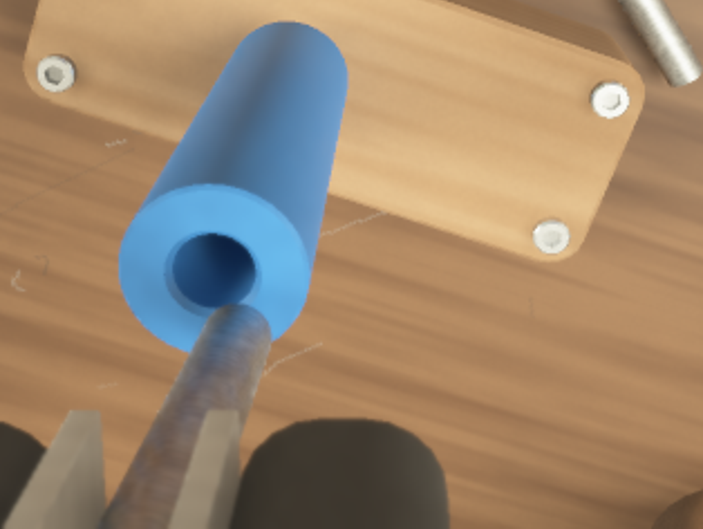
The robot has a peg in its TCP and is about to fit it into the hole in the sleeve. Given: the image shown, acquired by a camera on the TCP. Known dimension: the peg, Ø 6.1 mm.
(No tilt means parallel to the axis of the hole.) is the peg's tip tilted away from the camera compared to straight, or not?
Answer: yes

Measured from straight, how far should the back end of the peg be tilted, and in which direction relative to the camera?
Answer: 12°, away from the camera

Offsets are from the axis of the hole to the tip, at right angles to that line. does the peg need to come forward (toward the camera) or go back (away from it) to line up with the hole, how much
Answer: forward, 2.8 mm

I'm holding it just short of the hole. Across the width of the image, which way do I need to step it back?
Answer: To the left.

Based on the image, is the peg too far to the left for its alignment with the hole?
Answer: No
